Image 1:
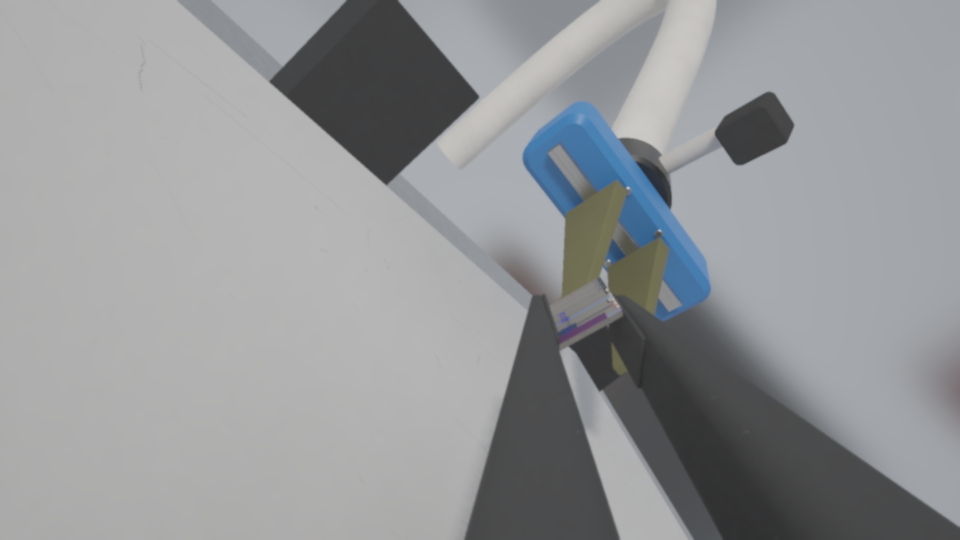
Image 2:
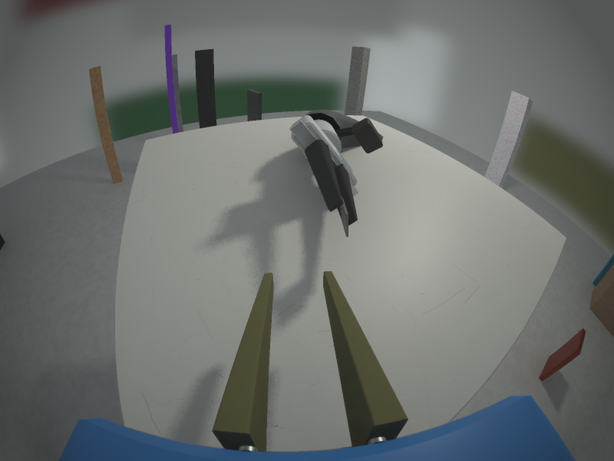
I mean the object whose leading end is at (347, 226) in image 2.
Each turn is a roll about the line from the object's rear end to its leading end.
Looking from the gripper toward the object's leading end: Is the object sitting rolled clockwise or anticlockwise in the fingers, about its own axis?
anticlockwise
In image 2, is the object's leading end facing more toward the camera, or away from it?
toward
